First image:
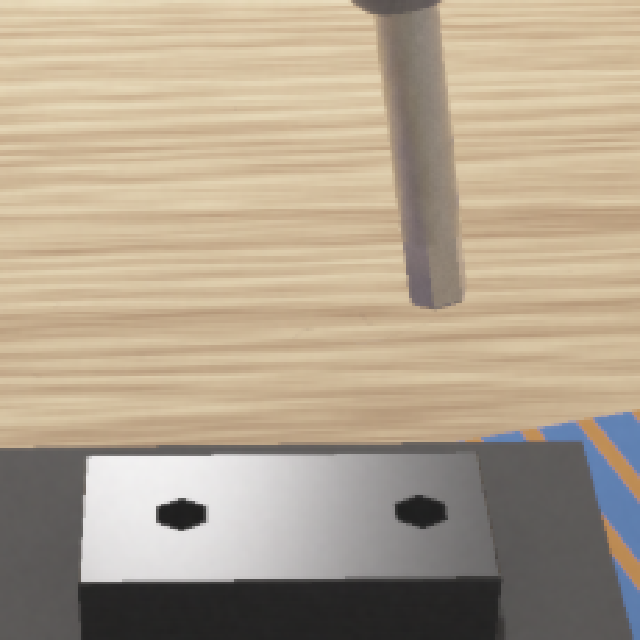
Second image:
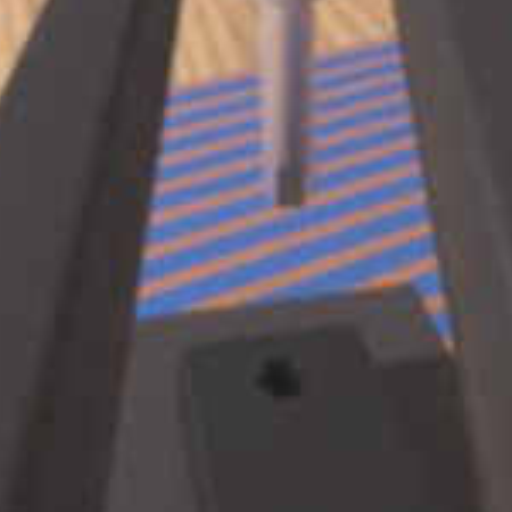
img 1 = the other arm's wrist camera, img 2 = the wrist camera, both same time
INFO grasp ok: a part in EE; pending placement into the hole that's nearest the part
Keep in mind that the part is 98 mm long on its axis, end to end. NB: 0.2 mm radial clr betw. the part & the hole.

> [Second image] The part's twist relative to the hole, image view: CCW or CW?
CW
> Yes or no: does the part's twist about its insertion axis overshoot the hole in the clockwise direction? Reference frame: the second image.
Yes
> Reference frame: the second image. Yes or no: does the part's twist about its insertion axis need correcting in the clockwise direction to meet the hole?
No
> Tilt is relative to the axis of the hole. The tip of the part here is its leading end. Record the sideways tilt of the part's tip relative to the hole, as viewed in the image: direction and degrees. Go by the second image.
Right, 4°
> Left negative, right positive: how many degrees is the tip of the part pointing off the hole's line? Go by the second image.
4°
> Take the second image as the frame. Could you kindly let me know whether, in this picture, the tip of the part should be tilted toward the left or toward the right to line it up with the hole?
The tip should be tilted toward the left.
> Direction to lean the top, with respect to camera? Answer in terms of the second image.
Away from the camera.
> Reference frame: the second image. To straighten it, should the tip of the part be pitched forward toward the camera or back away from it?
The tip should be pitched forward toward the camera.
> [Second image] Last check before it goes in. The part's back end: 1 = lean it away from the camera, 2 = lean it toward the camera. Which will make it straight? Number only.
1
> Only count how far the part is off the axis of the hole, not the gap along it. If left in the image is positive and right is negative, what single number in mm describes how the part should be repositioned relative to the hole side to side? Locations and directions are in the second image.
-1 mm
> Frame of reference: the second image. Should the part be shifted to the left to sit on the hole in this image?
No
